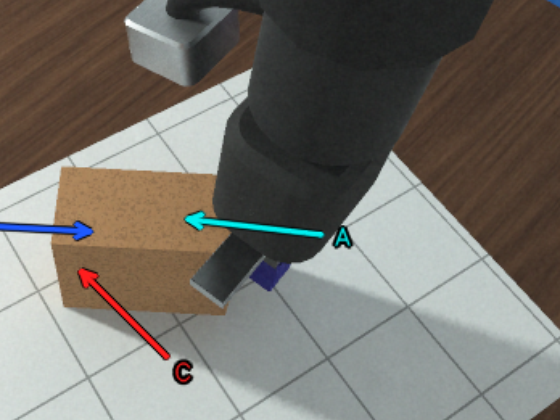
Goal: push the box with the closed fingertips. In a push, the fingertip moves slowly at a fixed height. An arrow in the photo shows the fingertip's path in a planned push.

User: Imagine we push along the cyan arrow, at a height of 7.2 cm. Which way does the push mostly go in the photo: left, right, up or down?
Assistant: left

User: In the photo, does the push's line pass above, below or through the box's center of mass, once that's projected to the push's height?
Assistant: Through it

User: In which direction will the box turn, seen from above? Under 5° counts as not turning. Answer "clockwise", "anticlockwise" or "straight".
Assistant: straight
